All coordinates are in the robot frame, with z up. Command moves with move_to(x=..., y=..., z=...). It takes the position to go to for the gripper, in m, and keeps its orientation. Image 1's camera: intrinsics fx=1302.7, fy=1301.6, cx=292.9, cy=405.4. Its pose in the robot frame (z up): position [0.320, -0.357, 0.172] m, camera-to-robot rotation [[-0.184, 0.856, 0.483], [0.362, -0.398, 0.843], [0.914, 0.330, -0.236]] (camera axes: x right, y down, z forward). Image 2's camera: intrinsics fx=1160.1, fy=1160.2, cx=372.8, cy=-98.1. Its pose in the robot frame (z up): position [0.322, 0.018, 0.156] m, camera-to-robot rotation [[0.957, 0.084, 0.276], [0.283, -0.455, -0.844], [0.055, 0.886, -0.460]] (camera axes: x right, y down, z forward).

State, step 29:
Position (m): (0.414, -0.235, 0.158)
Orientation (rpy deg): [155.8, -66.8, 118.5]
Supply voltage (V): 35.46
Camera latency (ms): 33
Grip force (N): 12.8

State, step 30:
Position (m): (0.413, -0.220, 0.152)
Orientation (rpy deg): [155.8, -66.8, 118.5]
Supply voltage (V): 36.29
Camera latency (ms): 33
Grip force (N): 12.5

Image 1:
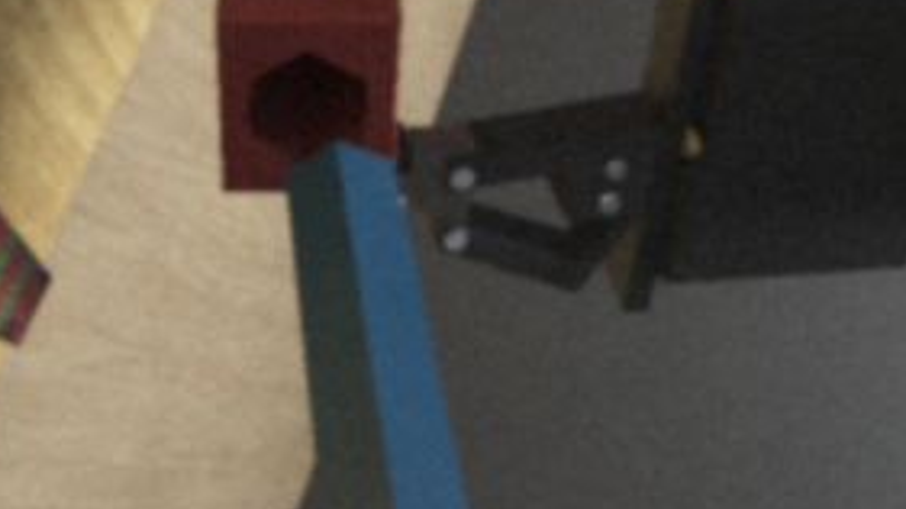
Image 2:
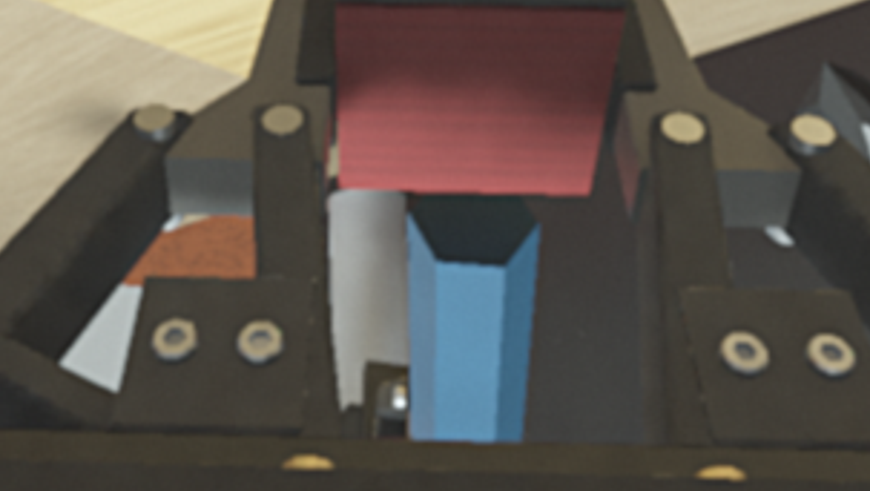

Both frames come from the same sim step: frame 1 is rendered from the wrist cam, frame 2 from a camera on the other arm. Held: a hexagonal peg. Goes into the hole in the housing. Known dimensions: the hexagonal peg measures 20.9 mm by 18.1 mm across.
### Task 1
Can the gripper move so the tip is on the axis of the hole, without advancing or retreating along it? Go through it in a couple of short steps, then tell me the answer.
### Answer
Now at (0.413, -0.220, 0.152)
Move by (-0.002, -0.003, -0.005)
x: 0.413 - 0.002 = 0.411
y: -0.220 - 0.003 = -0.223
z: 0.152 - 0.005 = 0.147
Final answer: move_to(x=0.411, y=-0.223, z=0.147)
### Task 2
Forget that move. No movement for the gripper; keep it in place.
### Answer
move_to(x=0.413, y=-0.220, z=0.152)
